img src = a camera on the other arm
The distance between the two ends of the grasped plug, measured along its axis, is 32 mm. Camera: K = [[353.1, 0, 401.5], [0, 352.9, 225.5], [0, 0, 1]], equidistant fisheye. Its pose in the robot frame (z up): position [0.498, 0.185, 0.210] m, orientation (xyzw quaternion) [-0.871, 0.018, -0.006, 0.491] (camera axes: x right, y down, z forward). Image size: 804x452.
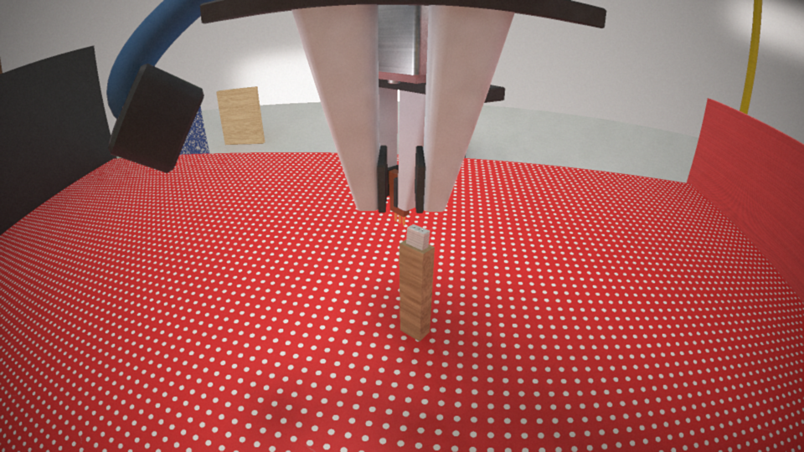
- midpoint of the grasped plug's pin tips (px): (399, 223)
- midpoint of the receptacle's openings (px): (418, 228)
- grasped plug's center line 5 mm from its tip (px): (399, 215)
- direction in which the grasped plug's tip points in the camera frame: [0.01, 0.86, 0.52]
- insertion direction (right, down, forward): [-0.06, 0.89, 0.44]
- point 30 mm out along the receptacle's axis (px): (422, 183)
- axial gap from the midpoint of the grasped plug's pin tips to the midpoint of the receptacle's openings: 10 mm
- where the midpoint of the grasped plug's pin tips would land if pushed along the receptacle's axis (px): (398, 237)
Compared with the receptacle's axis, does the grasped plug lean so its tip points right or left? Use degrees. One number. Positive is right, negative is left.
+4
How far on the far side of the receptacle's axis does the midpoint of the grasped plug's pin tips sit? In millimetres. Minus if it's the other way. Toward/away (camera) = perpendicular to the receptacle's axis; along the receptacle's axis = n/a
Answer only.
-13
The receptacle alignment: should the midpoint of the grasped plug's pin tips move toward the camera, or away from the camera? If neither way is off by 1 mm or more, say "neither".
away
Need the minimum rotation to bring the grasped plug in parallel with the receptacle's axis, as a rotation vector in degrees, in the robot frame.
[-4, 4, 0]
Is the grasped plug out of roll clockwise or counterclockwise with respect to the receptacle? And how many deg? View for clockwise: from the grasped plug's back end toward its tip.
Can't tell exactly from this view: probably between 37° clockwise and 3° clockwise. I'd look again from closer, or from another side.
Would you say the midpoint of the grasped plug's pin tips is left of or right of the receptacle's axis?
left
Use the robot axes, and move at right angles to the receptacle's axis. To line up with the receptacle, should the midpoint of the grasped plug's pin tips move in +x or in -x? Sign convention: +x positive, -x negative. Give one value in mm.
+13
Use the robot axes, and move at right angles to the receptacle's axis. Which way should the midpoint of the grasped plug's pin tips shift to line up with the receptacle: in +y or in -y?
+y
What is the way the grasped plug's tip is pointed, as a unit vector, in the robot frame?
[0.01, 0.00, -1.00]
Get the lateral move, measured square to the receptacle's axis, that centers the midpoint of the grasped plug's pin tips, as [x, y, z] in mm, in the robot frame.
[12.7, 12.1, -1.9]
